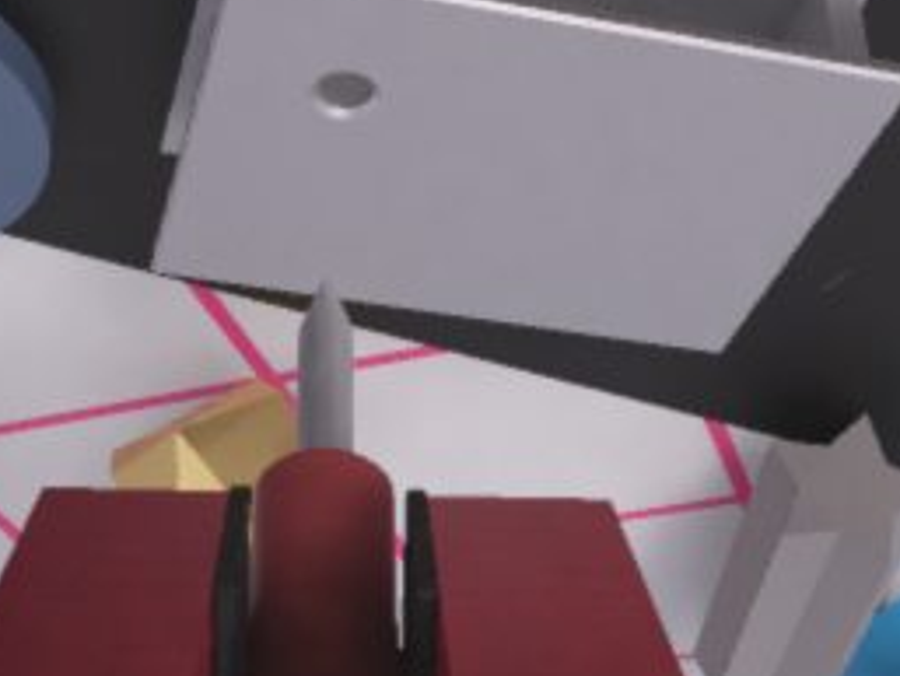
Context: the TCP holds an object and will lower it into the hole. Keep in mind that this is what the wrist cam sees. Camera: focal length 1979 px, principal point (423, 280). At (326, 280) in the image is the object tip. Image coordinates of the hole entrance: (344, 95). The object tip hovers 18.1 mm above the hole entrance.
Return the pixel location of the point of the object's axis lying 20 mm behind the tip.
(324, 480)
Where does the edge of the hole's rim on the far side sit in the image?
(344, 113)
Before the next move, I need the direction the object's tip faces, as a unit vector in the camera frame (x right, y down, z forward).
[-0.03, -0.64, 0.76]
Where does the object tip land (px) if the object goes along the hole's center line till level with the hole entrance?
(331, 88)
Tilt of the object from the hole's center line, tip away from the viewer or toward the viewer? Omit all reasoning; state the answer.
Away
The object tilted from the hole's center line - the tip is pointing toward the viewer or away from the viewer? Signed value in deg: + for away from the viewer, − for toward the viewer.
16
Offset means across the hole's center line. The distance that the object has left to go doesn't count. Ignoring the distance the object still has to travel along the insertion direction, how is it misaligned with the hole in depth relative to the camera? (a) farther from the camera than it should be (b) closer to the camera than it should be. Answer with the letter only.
b
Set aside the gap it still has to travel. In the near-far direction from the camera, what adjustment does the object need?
Move it farther from the camera.
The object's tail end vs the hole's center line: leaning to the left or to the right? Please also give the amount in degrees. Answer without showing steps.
1 deg right
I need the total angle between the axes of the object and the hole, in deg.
16
